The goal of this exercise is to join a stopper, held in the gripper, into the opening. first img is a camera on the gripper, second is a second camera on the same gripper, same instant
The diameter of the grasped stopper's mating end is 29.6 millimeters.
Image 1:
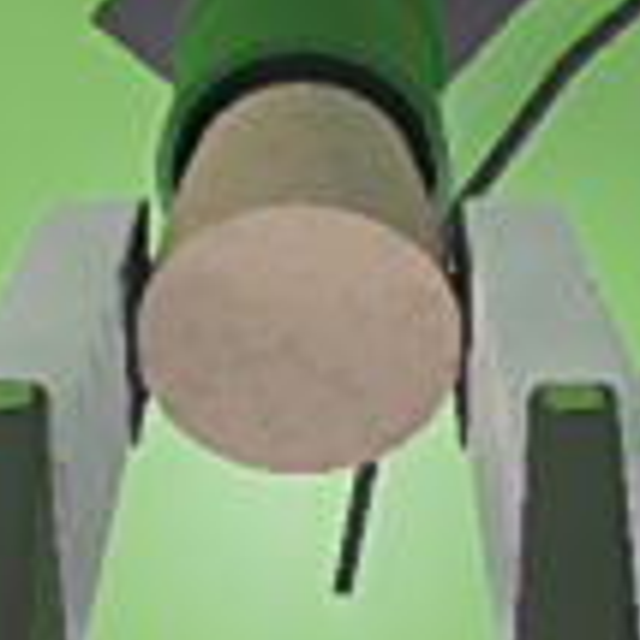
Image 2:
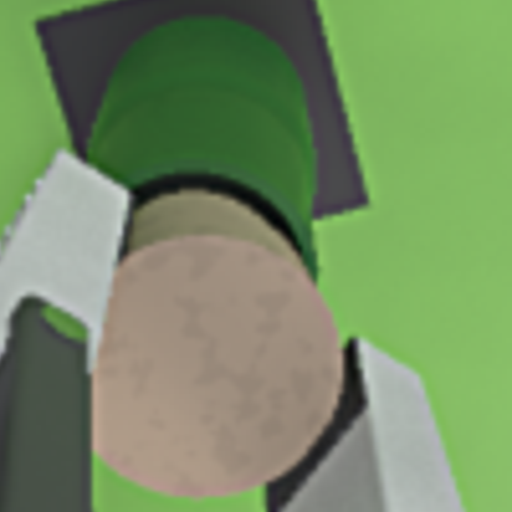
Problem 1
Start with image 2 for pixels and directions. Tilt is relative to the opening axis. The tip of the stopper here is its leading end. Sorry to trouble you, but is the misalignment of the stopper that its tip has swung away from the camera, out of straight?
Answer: Yes
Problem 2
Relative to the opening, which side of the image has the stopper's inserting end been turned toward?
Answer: Left
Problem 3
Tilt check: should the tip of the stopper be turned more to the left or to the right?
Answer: right
